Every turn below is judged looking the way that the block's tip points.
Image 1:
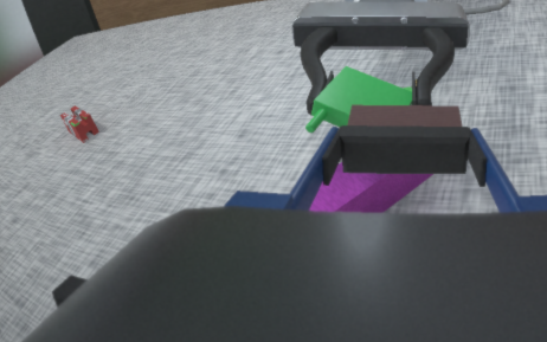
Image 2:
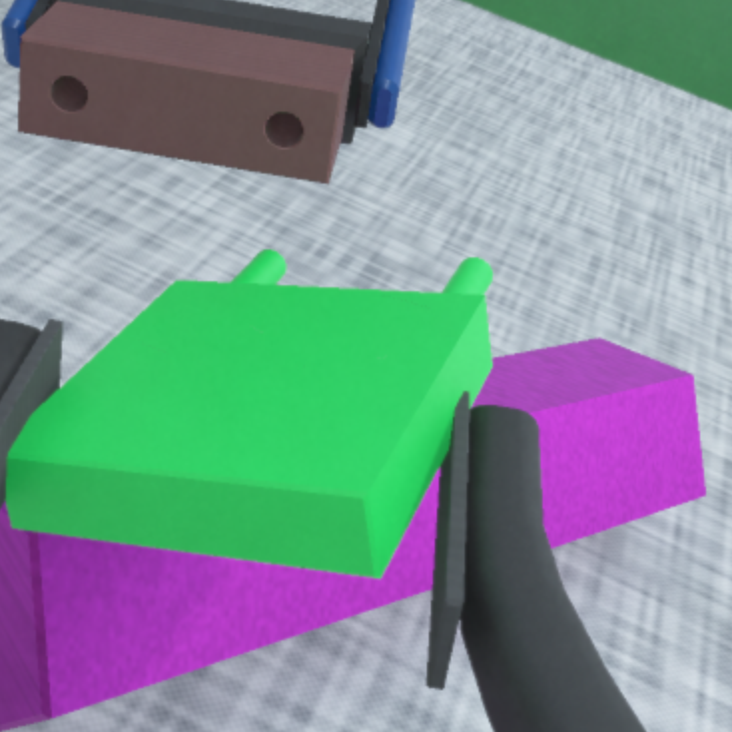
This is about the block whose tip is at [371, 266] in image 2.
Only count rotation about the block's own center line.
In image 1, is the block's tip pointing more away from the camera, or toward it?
toward
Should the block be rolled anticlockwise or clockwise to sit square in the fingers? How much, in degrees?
clockwise, 16°
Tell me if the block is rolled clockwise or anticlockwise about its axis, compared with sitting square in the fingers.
anticlockwise
